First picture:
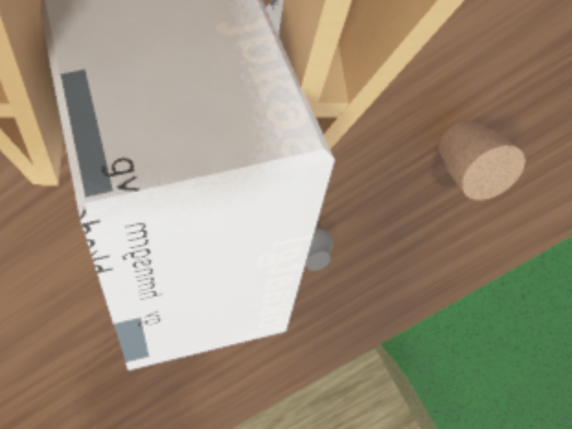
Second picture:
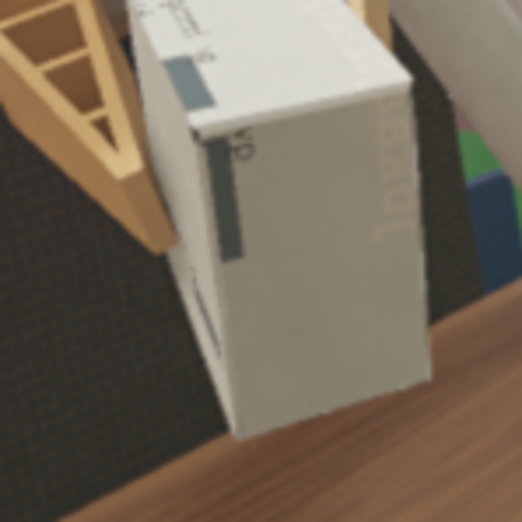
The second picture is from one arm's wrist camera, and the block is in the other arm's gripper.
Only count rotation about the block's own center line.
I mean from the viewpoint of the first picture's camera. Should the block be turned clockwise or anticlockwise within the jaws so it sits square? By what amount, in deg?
Clockwise, 14 degrees

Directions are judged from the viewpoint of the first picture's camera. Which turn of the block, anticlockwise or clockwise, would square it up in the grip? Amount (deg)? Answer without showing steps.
Clockwise, 14 degrees
